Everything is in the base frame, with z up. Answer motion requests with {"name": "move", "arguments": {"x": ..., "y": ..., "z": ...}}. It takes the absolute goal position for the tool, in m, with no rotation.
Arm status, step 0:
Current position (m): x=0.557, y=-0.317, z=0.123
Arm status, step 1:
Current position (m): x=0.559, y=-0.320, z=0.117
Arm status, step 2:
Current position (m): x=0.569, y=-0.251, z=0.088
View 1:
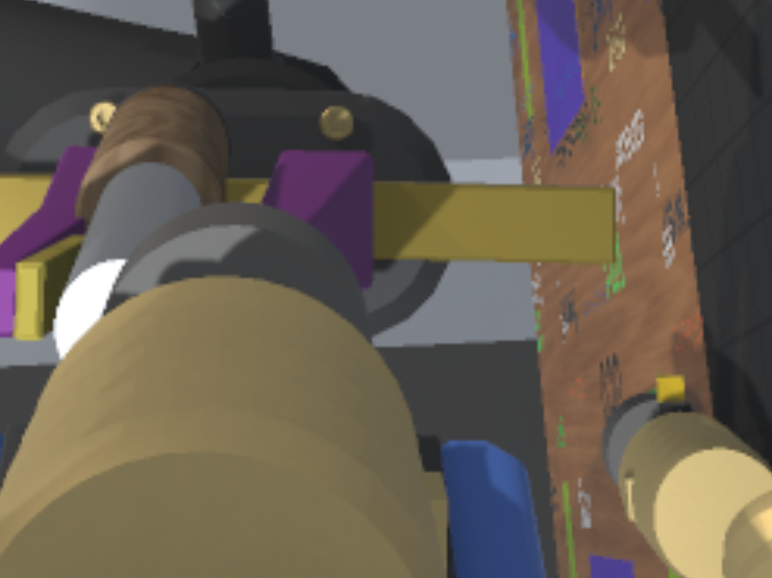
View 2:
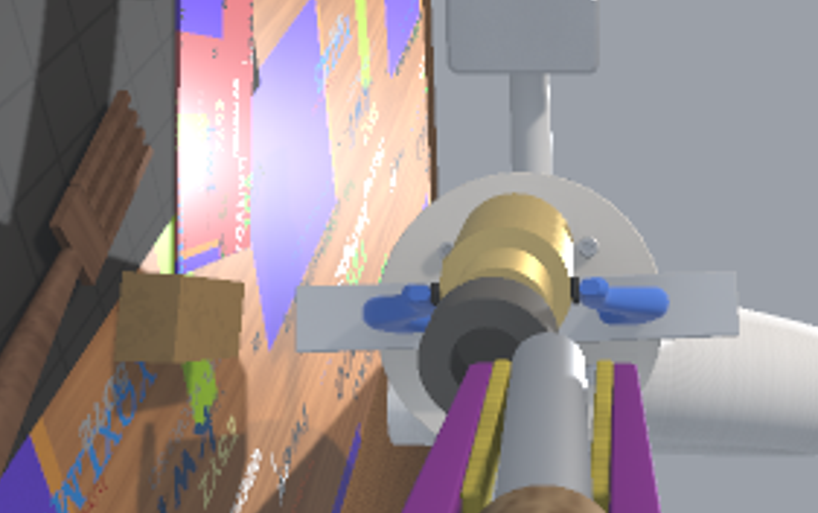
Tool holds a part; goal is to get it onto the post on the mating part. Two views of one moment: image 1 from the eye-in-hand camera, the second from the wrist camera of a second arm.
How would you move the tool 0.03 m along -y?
{"name": "move", "arguments": {"x": 0.569, "y": -0.281, "z": 0.088}}
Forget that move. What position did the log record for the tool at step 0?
x=0.557, y=-0.317, z=0.123
